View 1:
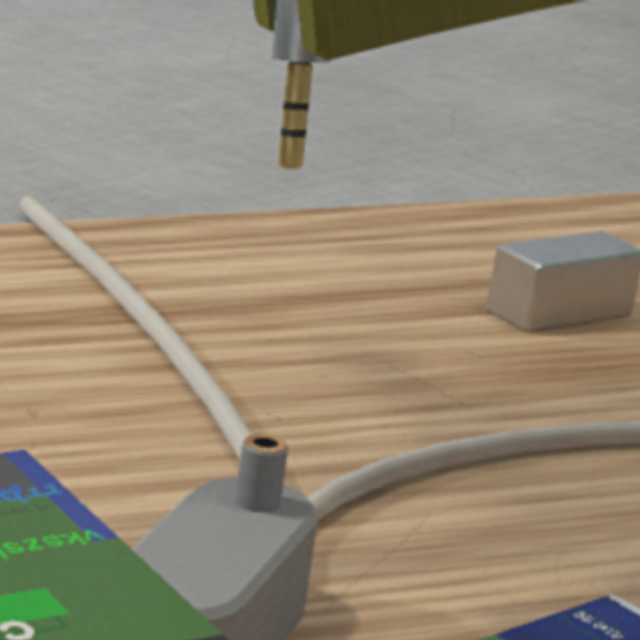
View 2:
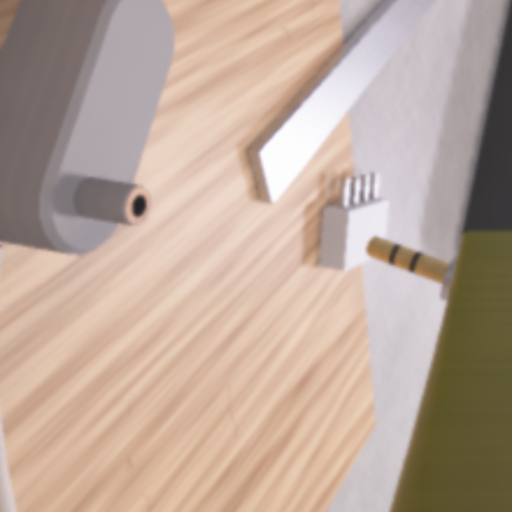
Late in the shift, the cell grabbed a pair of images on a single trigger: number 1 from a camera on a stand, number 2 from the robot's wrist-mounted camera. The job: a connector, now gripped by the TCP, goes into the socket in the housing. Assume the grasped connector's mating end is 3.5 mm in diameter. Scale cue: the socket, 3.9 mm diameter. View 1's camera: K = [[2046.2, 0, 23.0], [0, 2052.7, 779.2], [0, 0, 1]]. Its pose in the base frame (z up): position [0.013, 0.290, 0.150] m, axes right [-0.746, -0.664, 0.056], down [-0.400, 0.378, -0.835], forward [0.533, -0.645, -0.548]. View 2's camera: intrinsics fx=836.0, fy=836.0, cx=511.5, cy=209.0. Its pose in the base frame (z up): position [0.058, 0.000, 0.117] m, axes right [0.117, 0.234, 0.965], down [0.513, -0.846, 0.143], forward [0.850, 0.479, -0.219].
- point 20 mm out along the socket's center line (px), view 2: [247, 223]
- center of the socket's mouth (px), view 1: [265, 442]
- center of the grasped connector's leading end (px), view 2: [369, 244]
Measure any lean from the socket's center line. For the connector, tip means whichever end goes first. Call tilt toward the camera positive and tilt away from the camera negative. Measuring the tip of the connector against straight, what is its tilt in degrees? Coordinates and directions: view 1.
+11°
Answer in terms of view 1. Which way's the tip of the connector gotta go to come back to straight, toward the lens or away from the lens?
Away
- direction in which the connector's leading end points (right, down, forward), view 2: [-0.93, -0.33, 0.17]
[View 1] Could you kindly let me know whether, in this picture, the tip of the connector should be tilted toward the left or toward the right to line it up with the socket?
The tip should be tilted toward the left.
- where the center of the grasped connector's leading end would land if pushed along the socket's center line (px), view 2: [144, 207]
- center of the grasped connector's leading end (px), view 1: [290, 168]
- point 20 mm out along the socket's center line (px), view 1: [282, 313]
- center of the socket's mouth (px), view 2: [138, 205]
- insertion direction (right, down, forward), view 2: [-0.97, -0.14, 0.22]
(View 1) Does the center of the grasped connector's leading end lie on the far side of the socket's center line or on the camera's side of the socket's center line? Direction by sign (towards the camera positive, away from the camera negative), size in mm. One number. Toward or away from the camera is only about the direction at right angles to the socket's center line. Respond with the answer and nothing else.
-0.4
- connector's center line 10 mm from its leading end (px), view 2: [427, 266]
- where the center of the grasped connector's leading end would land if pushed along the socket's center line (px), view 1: [255, 440]
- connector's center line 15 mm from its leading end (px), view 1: [301, 52]
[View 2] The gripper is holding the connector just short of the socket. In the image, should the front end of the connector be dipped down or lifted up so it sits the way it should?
down
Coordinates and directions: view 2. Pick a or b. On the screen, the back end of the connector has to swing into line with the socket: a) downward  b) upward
b
